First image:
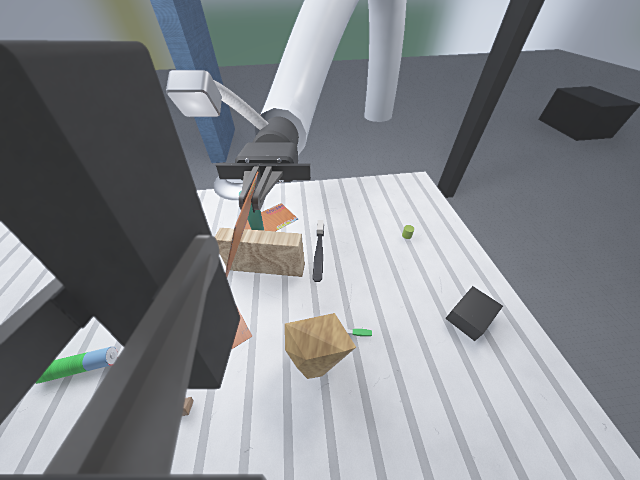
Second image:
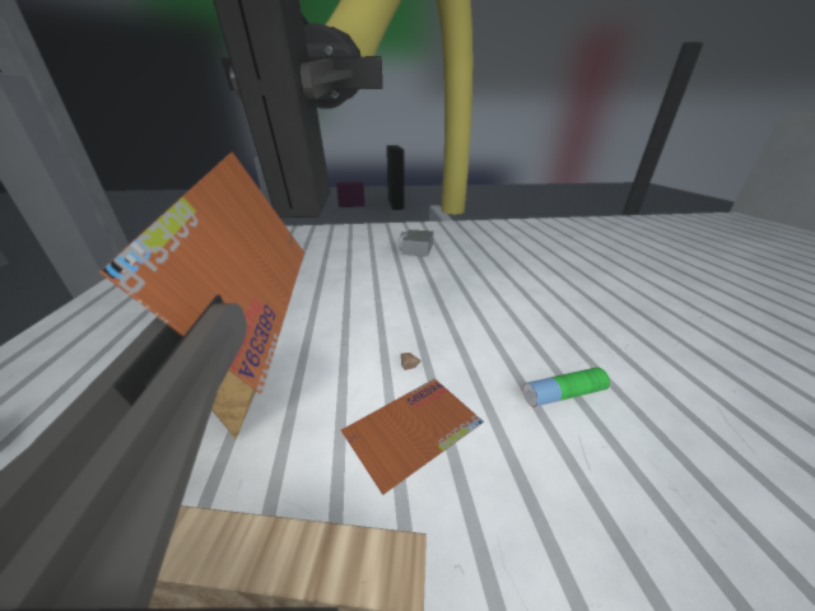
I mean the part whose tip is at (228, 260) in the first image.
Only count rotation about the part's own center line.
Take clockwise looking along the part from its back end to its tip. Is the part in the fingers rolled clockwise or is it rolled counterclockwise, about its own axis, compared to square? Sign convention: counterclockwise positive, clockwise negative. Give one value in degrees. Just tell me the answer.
+20.2
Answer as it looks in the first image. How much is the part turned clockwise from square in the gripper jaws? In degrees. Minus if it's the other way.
+20.2
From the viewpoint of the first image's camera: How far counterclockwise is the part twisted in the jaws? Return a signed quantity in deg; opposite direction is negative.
-20.2
